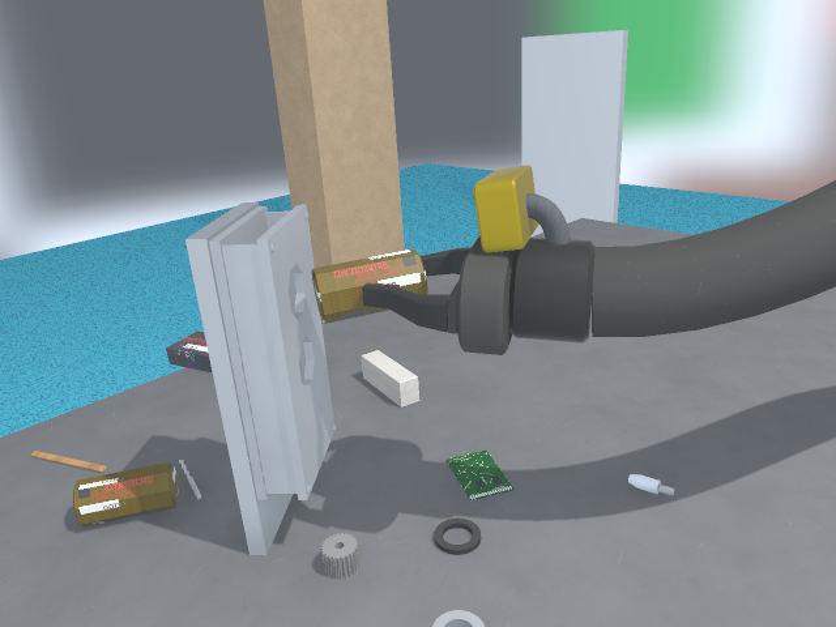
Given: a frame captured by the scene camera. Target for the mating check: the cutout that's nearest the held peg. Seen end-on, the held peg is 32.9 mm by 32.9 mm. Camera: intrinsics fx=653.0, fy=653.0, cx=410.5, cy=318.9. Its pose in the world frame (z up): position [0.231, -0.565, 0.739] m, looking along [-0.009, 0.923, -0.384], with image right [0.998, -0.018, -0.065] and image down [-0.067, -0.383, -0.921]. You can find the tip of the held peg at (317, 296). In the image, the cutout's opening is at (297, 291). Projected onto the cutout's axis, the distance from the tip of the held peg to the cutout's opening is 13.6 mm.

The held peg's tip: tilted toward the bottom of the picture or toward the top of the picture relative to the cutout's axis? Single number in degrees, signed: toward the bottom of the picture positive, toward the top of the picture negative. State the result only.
10
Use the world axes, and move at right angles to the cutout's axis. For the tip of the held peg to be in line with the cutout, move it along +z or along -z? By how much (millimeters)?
2 mm +z
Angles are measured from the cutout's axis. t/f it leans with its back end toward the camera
false
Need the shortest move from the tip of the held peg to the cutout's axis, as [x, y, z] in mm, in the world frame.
[0.5, 3.6, 2.1]
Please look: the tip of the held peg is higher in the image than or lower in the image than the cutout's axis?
lower
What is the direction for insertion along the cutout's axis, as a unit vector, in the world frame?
[-0.99, 0.13, 0.00]
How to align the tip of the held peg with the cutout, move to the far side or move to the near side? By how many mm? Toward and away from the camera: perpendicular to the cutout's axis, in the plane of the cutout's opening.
Hard to tell from this view: probably between 4 mm to the near side and 8 mm to the far side. I'd look again from closer, or from another side.
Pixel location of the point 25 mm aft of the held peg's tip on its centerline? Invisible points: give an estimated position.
(355, 288)
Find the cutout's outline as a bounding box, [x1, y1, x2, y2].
[288, 264, 304, 319]
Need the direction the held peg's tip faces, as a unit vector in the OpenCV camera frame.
[-0.96, 0.21, -0.19]
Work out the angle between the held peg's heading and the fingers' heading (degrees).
31
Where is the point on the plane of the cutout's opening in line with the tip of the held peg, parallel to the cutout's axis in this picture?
(296, 297)
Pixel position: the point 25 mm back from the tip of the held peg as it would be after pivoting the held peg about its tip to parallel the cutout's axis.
(356, 295)
